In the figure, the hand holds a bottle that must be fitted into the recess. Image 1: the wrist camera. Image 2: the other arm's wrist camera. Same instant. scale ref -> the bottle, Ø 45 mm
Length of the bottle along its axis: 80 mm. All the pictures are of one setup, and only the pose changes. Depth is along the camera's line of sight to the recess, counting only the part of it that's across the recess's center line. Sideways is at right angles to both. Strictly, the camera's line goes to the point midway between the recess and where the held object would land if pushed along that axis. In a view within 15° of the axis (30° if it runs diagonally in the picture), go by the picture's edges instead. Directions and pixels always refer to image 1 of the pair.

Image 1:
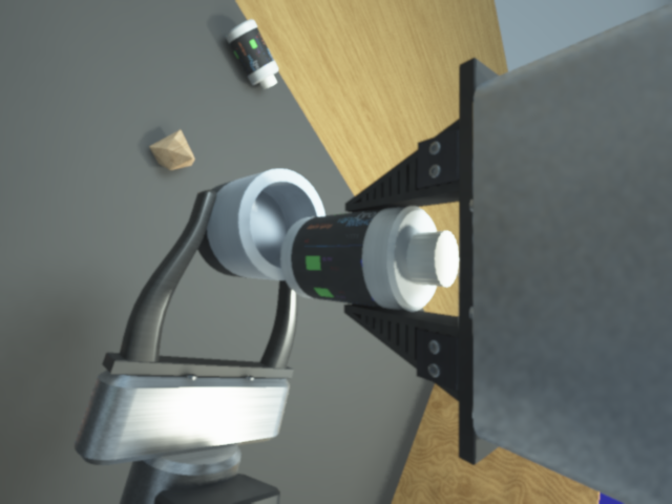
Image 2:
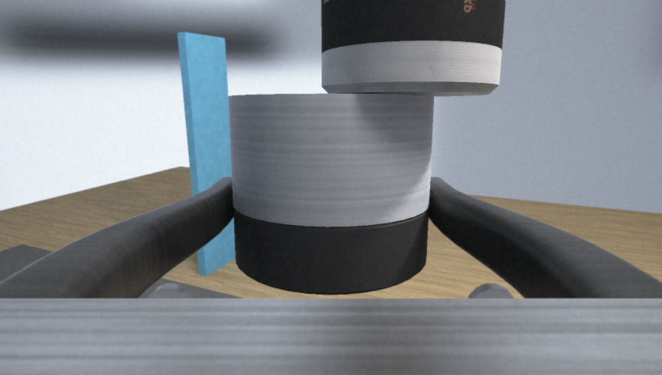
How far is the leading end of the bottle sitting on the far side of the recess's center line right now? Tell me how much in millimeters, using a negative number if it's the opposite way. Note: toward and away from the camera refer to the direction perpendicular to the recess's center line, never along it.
14.7
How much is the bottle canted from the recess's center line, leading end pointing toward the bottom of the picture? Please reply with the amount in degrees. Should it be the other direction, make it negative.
0
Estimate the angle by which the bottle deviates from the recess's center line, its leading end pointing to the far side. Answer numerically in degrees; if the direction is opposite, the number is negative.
0
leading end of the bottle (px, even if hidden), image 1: (309, 257)

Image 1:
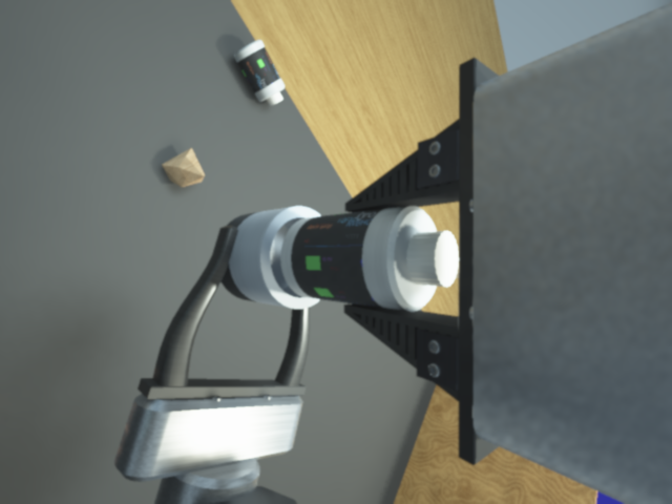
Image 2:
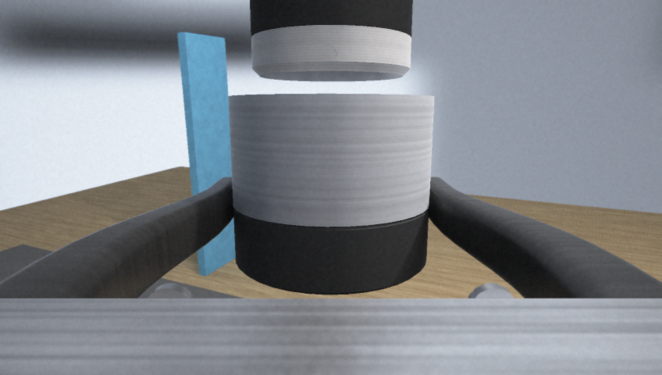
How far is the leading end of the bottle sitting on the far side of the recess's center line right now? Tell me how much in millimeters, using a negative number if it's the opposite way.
0.0
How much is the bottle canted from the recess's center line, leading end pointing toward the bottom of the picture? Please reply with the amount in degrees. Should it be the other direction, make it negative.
0
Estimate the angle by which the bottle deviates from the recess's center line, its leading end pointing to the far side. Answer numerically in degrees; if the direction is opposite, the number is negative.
0
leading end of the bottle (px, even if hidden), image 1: (309, 257)

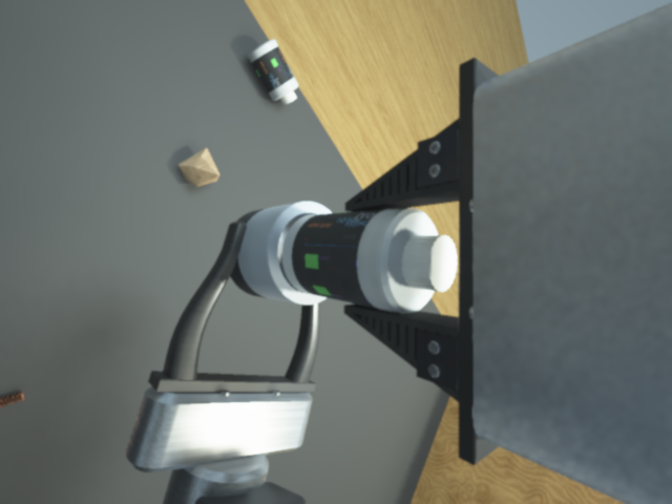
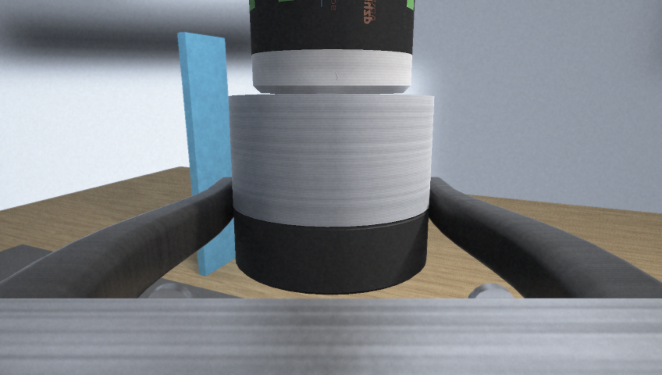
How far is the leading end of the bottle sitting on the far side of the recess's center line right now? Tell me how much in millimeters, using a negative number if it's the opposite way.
0.0
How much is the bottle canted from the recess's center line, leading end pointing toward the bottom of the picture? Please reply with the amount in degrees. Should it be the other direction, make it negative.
-3
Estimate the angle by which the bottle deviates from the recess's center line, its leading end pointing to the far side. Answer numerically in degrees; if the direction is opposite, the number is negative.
1
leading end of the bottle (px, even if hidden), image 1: (312, 254)

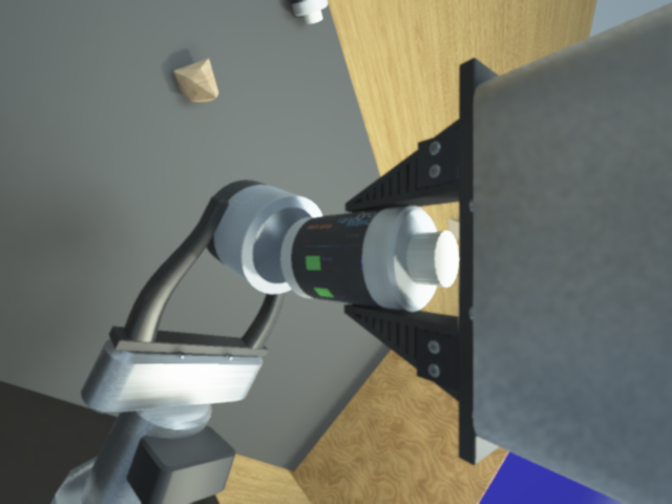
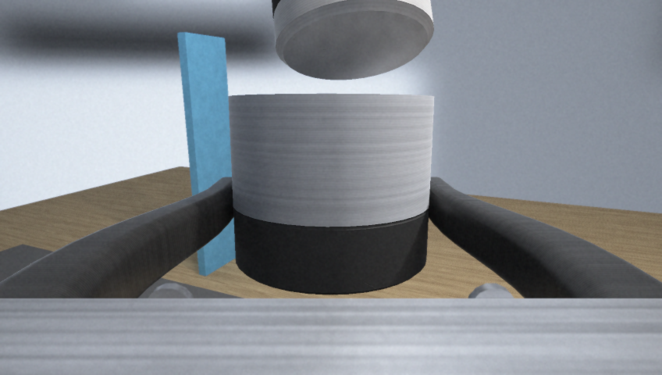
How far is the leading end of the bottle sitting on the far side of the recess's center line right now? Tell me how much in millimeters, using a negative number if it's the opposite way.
6.8
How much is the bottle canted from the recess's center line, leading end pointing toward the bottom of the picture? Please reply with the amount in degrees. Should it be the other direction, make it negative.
18
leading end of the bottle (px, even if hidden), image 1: (309, 257)
